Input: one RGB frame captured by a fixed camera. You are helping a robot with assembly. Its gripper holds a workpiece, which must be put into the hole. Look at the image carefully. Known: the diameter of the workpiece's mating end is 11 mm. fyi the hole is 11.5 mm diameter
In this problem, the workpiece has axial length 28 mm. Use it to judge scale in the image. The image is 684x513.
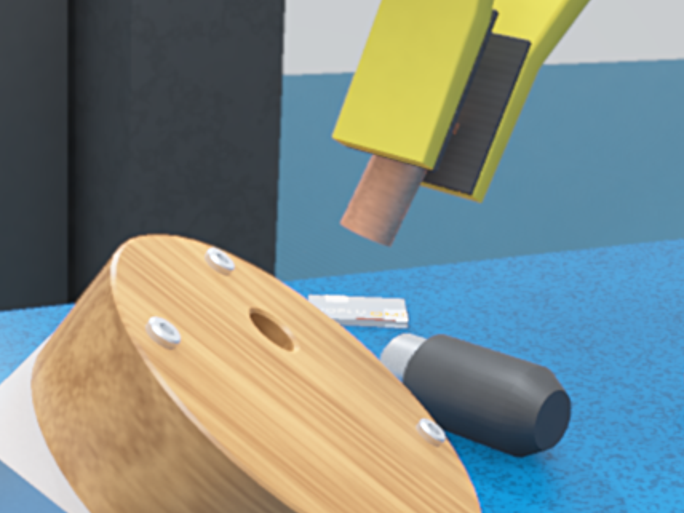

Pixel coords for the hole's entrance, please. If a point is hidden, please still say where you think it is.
(273, 329)
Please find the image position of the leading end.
(365, 235)
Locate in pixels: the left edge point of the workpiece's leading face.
(340, 223)
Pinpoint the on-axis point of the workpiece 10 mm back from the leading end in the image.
(387, 189)
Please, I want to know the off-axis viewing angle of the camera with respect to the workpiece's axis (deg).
86°
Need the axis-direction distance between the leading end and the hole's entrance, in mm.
26.6 mm
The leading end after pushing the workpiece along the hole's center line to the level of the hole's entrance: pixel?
(284, 331)
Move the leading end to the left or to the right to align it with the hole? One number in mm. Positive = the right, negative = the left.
-1.8
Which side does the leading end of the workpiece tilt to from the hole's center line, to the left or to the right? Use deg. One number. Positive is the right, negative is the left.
15
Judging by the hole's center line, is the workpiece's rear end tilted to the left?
Yes
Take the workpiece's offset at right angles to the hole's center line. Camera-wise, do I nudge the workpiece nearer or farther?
nearer
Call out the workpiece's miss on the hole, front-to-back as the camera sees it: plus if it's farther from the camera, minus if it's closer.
+2.9 mm
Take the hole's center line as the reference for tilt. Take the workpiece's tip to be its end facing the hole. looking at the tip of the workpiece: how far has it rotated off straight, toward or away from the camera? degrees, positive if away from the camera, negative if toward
-12°
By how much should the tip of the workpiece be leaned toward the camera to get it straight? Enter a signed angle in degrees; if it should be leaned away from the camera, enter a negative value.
-12°
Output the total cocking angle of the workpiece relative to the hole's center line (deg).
19°
